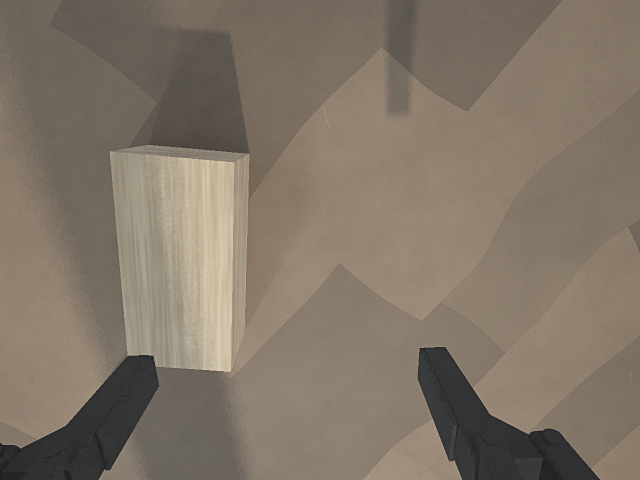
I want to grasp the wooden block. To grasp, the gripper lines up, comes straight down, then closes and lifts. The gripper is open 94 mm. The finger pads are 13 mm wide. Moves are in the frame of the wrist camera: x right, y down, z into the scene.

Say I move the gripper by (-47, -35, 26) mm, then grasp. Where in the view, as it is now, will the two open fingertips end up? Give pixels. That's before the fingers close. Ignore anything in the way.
(73, 266) and (292, 260)

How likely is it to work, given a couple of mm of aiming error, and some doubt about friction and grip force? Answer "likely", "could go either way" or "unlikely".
likely
